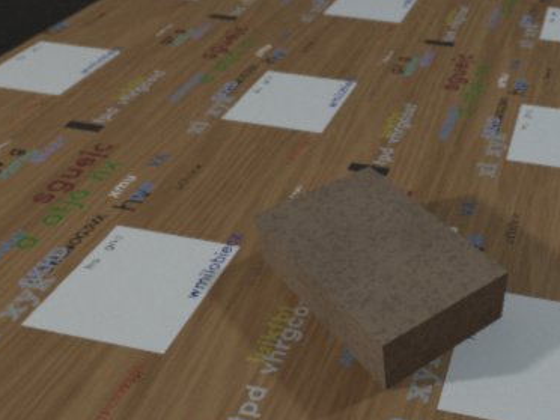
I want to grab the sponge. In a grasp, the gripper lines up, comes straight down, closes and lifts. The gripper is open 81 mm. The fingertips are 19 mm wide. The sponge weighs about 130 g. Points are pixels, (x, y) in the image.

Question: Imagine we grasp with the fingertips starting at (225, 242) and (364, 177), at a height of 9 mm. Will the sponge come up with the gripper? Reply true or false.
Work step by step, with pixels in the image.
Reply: Way in: clear.
Between the pads: nothing. They close 4 mm to the side of it.
Answer: false
